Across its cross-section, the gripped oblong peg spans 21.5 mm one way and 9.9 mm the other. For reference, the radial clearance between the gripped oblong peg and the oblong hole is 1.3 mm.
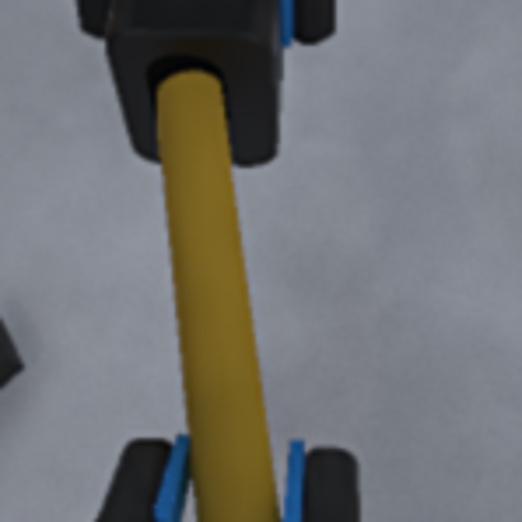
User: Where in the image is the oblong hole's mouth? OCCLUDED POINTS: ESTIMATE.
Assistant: [188, 97]
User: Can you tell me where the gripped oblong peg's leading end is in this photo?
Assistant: [187, 106]
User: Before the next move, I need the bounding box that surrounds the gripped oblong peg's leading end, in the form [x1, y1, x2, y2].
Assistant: [164, 71, 212, 138]
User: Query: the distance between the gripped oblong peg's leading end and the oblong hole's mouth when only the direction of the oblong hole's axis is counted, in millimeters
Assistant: 1
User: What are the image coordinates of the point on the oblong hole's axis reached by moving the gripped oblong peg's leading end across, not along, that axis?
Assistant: [187, 103]
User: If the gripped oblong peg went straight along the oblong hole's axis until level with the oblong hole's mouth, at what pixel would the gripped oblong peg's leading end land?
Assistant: [188, 100]
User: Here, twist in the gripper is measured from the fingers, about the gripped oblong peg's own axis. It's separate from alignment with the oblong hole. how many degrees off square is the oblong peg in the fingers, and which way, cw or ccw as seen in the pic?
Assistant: 7° cw
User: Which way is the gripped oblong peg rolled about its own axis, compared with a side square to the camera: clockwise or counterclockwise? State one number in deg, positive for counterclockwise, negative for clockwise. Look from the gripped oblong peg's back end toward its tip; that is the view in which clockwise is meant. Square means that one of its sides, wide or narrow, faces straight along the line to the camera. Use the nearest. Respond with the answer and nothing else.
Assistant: -5
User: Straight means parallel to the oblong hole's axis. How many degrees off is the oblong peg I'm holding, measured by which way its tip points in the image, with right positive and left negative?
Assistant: -11°
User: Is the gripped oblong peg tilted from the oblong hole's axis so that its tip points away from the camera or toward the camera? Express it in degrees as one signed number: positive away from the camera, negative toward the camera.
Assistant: 2
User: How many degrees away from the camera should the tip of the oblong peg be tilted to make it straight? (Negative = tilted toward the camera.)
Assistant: -2°
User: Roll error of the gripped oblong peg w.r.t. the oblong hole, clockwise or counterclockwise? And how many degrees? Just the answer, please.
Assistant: 7 deg clockwise
